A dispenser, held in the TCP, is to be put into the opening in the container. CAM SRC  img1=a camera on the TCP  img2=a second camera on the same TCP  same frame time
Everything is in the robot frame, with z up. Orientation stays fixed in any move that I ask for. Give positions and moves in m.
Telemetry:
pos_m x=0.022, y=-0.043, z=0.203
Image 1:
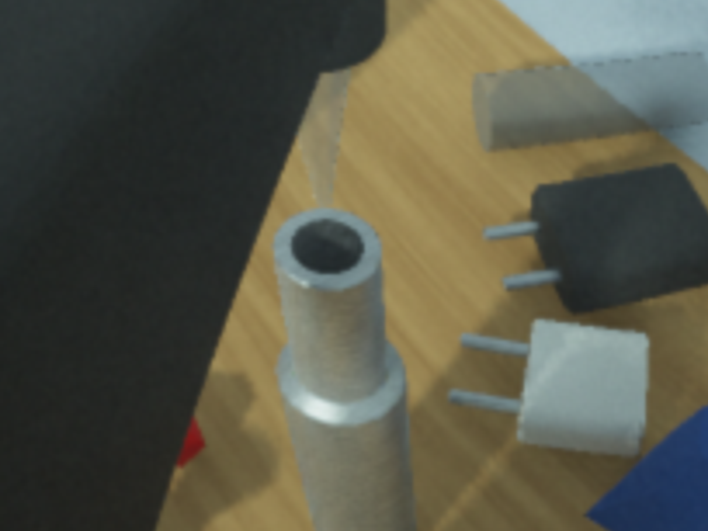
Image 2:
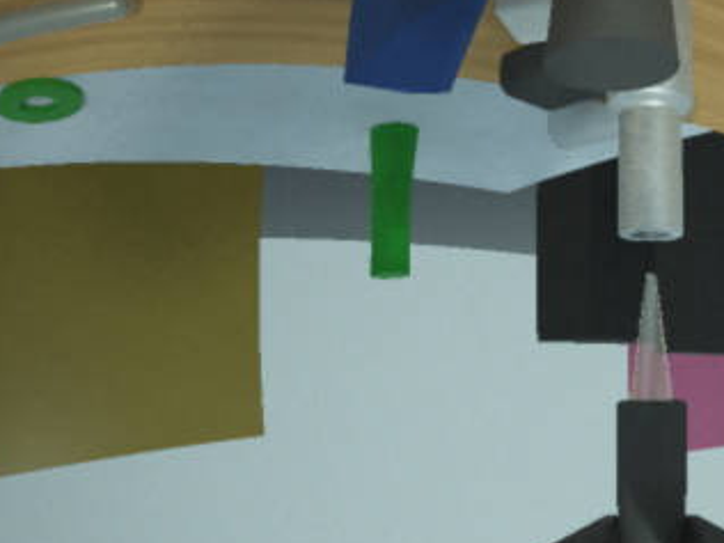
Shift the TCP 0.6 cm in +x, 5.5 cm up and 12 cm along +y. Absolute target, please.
x=0.028, y=0.077, z=0.258
